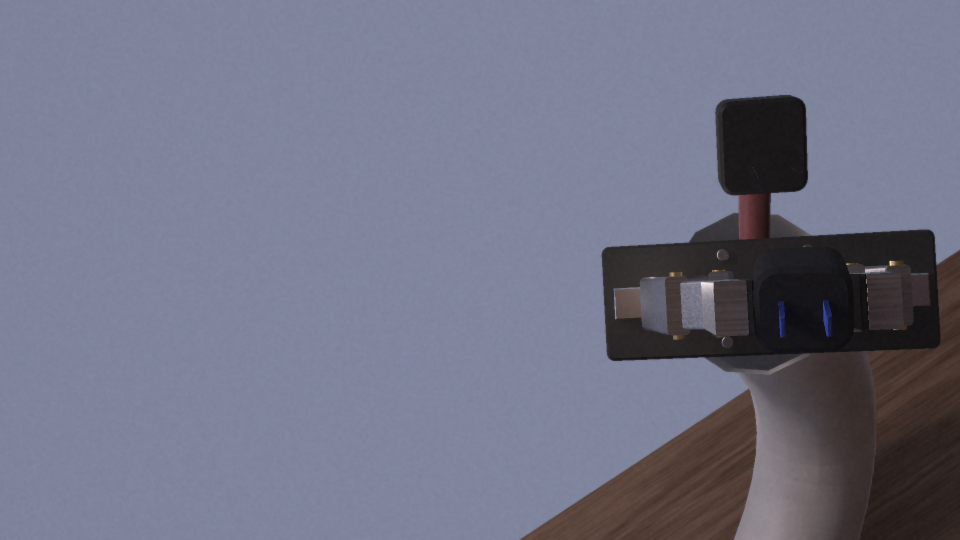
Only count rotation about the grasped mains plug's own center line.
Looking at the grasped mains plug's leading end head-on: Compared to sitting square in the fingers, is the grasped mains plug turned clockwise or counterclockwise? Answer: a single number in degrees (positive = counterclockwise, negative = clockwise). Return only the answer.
0
